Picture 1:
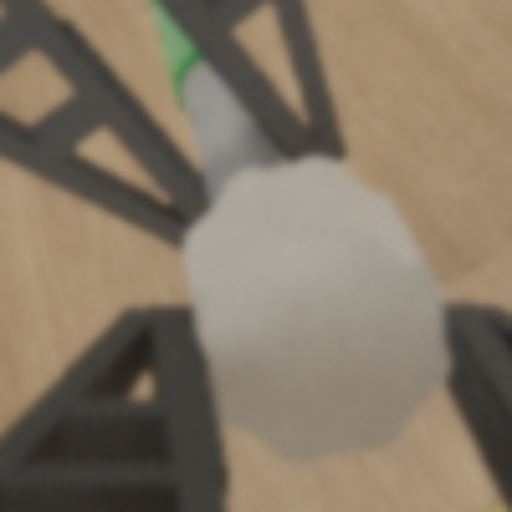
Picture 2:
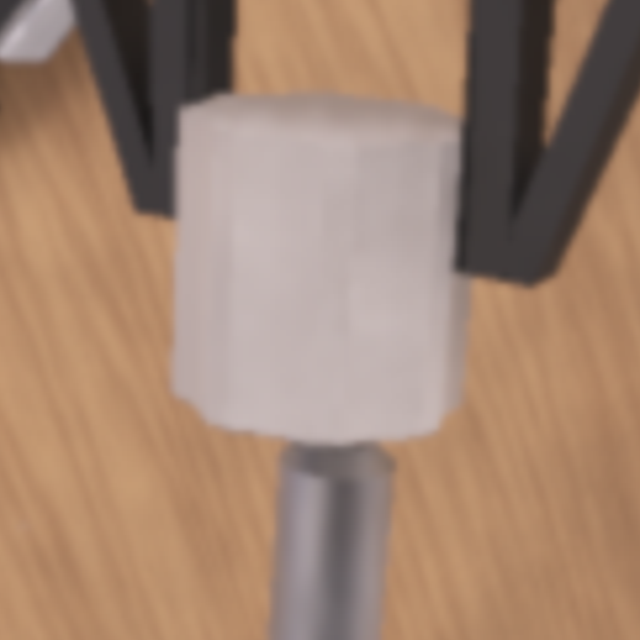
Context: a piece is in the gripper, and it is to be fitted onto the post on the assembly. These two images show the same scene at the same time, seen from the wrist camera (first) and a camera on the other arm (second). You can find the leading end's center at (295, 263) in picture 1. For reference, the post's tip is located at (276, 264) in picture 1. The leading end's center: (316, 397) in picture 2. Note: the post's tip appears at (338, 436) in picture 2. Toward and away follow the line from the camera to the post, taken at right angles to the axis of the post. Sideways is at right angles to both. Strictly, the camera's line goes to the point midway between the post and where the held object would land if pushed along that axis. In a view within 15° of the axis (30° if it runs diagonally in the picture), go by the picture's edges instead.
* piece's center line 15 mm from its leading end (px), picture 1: (319, 328)
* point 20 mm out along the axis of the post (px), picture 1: (306, 353)
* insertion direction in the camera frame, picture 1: [0.03, -0.26, 0.97]
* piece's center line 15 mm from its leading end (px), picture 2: (328, 183)
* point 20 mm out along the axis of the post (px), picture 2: (355, 151)
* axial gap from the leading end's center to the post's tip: 3 mm
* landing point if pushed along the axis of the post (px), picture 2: (314, 437)
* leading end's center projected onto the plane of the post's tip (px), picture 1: (291, 252)
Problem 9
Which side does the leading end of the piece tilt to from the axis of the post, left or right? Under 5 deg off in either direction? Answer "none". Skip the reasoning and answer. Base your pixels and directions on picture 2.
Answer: none
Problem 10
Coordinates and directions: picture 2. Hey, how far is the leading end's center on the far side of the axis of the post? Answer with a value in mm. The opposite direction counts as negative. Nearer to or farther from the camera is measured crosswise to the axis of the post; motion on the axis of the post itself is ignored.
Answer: 0
